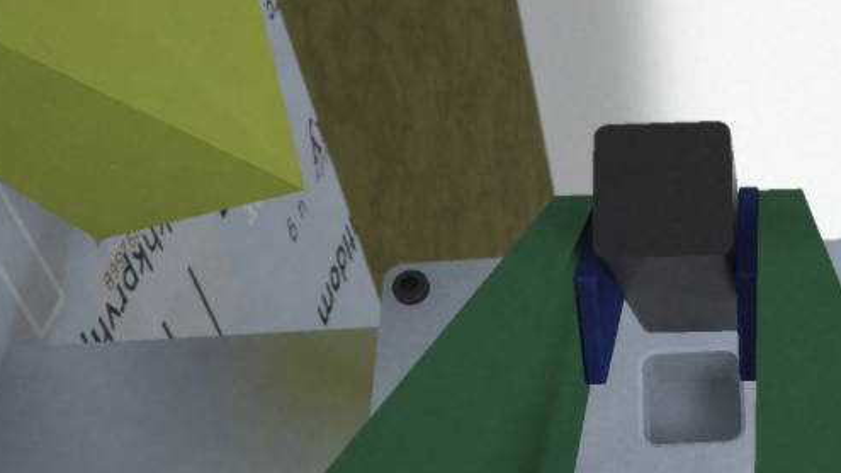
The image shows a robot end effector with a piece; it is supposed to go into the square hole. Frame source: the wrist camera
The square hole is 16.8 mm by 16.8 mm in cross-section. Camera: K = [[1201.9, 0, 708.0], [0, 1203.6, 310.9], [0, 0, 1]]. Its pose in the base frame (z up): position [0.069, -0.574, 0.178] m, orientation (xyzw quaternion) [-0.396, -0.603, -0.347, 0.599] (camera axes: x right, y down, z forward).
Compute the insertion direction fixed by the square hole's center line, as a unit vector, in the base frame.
[0.00, 1.00, 0.00]
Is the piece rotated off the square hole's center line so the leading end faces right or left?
right
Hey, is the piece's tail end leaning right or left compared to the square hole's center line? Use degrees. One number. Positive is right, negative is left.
-3
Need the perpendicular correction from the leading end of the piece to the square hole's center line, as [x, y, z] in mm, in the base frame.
[-0.1, 0.0, -3.3]
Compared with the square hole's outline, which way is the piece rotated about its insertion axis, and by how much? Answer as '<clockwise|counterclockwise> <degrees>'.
clockwise 2
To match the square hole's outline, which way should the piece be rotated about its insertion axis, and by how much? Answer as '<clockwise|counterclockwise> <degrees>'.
counterclockwise 2
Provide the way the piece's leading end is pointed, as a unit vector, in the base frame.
[-0.26, 0.97, 0.01]
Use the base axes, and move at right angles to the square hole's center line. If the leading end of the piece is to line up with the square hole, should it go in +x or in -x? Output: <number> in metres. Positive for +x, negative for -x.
-0.0001
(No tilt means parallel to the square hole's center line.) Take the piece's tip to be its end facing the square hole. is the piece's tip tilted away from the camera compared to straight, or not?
yes
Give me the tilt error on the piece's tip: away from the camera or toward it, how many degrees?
Away from the camera, 15°
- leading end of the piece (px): (692, 280)
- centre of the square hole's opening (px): (691, 395)
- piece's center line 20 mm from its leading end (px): (680, 244)
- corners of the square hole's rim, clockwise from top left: (642, 353), (738, 347), (742, 438), (642, 443)
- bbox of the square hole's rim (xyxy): [642, 347, 742, 443]
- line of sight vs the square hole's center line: 23°
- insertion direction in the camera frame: [0.06, 0.45, 0.89]
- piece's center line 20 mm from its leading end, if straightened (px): (681, 205)
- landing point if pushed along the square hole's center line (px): (710, 394)
